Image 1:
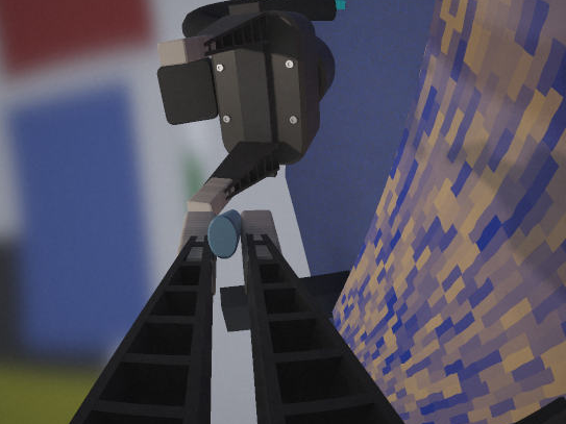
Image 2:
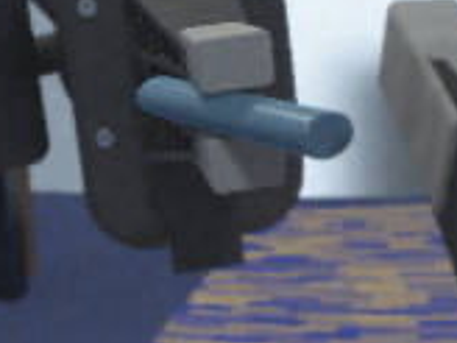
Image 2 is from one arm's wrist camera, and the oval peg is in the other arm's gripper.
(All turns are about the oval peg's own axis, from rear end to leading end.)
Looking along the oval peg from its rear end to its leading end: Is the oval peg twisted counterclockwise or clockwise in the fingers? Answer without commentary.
counterclockwise
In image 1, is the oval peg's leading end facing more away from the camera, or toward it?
away
